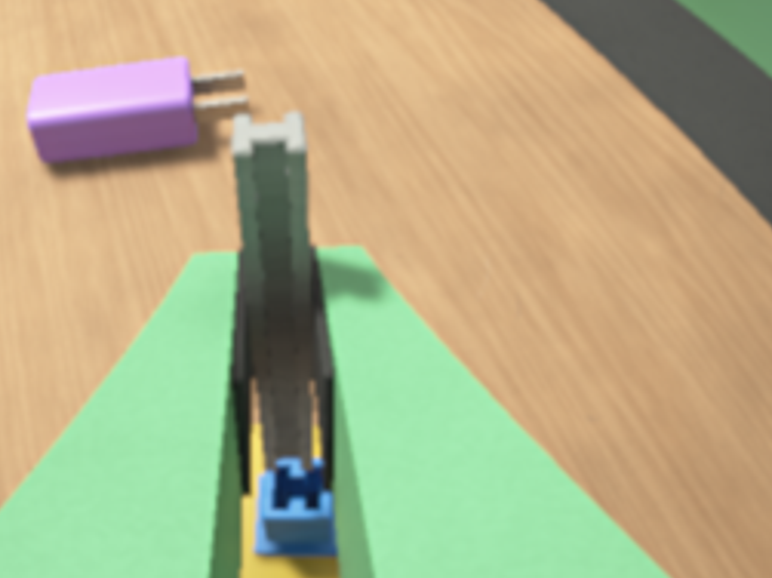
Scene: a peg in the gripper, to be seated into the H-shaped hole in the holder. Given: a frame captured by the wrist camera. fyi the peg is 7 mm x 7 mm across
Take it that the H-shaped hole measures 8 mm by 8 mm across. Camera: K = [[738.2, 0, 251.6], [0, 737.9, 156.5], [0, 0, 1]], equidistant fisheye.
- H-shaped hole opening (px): (297, 487)
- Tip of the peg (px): (288, 452)
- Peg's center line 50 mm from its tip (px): (271, 168)
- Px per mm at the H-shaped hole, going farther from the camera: 5.5
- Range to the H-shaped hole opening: 12.4 cm
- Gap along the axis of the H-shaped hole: 15.1 mm
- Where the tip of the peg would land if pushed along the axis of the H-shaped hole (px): (290, 488)
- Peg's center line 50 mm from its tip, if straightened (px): (270, 226)
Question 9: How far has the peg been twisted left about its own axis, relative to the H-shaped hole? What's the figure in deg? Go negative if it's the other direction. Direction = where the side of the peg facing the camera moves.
-4
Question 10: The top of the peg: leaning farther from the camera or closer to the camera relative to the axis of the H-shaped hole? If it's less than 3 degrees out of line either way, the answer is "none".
Farther
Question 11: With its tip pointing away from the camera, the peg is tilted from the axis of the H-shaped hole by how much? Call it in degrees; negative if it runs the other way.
-10
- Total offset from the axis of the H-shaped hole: 1.1 mm
